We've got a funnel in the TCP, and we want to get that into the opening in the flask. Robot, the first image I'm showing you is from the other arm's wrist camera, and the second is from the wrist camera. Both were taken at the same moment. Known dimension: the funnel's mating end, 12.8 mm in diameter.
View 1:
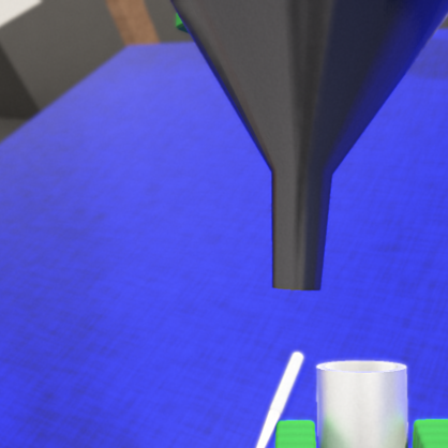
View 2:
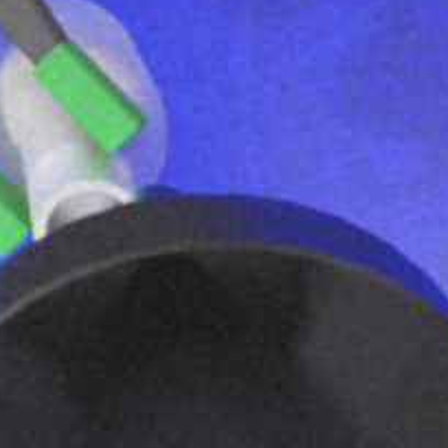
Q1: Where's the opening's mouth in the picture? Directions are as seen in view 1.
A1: (361, 366)

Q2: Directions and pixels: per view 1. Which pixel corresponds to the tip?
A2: (296, 289)

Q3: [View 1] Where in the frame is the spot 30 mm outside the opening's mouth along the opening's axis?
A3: (358, 222)

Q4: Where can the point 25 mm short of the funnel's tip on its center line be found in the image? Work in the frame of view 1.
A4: (302, 168)

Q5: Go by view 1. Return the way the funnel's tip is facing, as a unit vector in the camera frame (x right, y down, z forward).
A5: [-0.05, 1.00, 0.02]

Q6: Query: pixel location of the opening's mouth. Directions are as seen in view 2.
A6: (89, 231)

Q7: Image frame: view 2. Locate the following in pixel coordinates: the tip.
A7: (156, 214)

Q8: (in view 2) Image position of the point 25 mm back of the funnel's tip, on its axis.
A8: (170, 295)

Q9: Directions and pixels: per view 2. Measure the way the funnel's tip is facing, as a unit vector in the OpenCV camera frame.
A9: [0.01, -0.33, 0.94]

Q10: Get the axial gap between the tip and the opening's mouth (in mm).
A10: 16.2 mm

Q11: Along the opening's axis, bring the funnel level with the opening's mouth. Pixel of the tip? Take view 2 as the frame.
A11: (140, 173)

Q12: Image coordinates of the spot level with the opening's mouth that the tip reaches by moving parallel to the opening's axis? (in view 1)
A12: (297, 367)

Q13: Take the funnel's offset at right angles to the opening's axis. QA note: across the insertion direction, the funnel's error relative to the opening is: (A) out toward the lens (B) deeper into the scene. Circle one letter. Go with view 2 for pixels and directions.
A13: A

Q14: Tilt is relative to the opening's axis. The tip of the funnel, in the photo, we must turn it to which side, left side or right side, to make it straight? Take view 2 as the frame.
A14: left

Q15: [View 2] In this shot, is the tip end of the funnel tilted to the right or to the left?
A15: It's tilted to the right.

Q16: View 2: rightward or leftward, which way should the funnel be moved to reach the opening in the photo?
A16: leftward

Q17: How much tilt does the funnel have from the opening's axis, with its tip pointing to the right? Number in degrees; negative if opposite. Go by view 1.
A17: -4

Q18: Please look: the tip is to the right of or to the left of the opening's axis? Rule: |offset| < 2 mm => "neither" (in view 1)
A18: left

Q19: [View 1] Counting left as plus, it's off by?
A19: 13.2 mm
